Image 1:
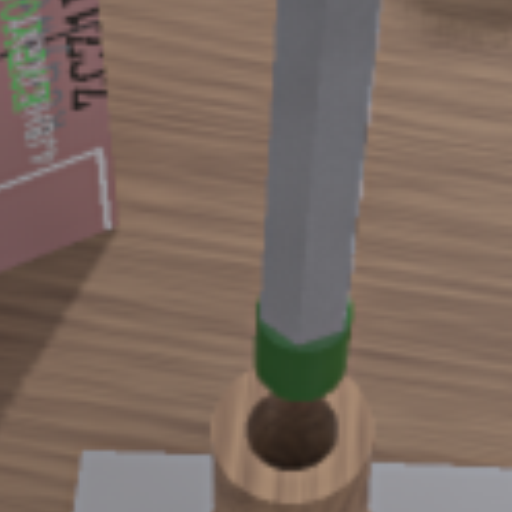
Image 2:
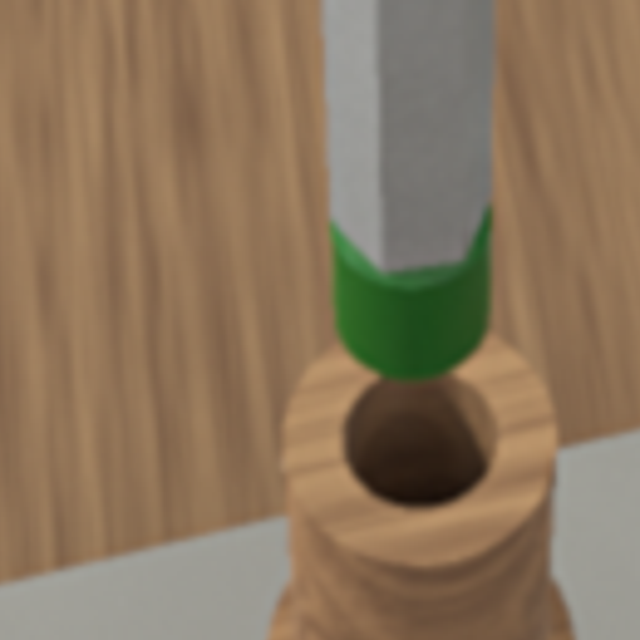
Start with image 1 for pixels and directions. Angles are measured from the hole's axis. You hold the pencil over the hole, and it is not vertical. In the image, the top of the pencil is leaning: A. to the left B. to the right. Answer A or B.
B
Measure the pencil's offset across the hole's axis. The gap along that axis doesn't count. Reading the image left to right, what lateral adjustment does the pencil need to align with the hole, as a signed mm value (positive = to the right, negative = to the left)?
-1 mm
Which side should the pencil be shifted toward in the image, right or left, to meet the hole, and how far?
Left, 1 mm
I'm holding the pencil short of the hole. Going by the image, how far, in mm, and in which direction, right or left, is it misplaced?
1 mm, right
